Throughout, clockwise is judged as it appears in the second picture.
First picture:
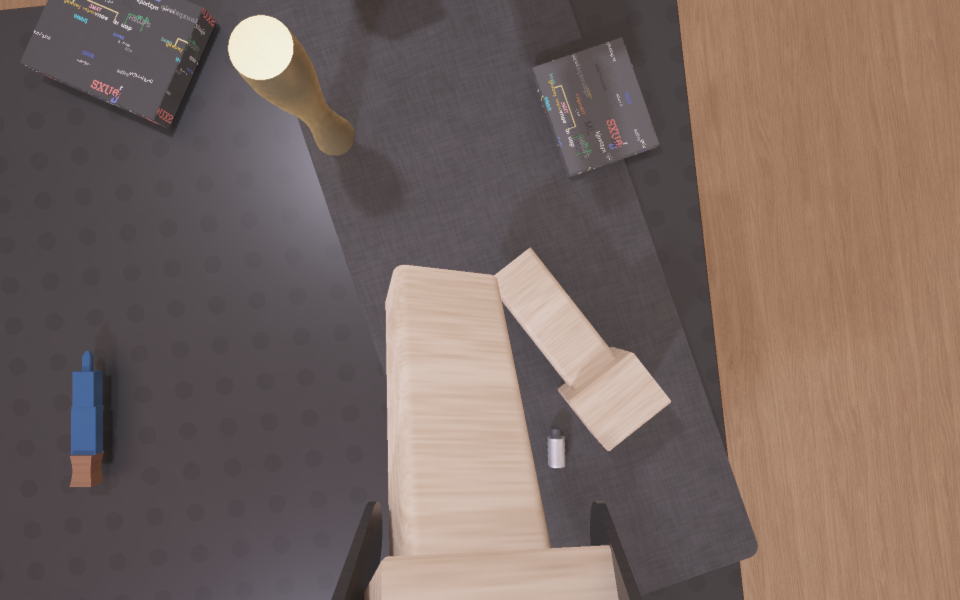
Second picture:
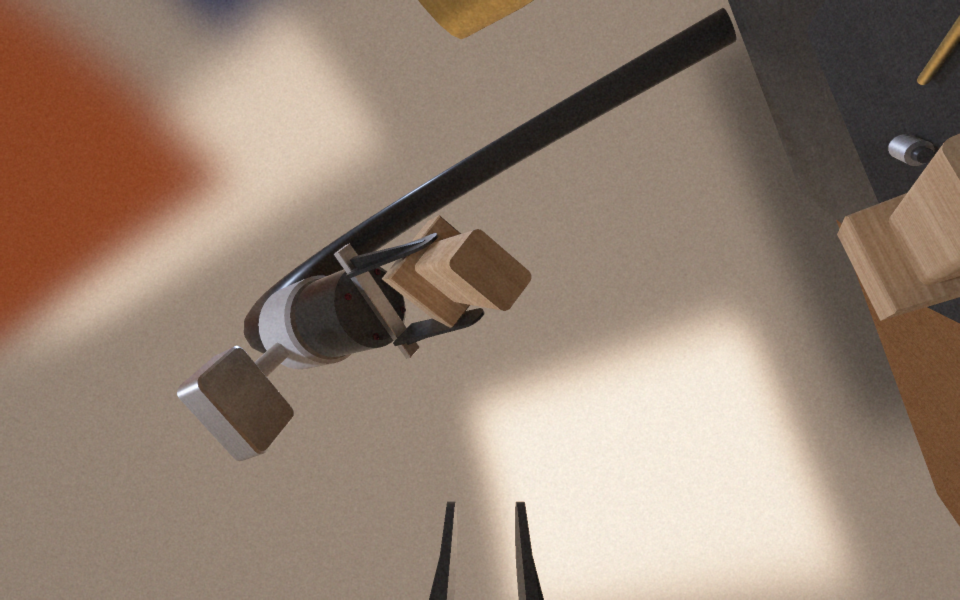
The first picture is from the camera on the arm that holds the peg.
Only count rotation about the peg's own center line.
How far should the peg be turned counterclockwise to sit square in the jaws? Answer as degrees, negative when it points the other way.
-18
